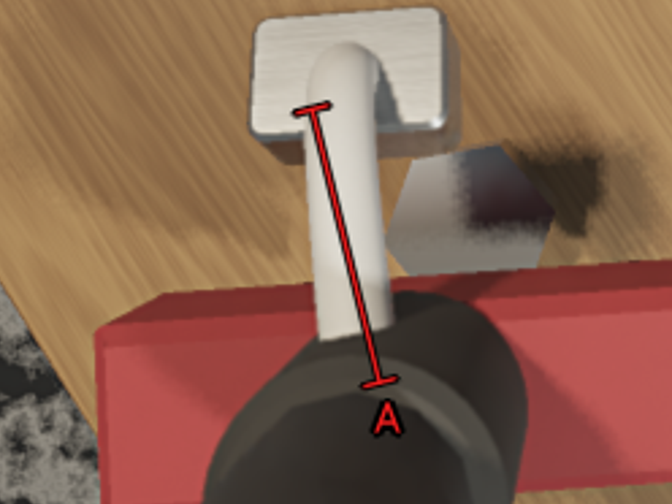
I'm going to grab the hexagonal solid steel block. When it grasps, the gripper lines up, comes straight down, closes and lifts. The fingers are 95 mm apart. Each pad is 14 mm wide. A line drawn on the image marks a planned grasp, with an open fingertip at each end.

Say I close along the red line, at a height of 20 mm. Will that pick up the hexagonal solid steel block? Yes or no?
No
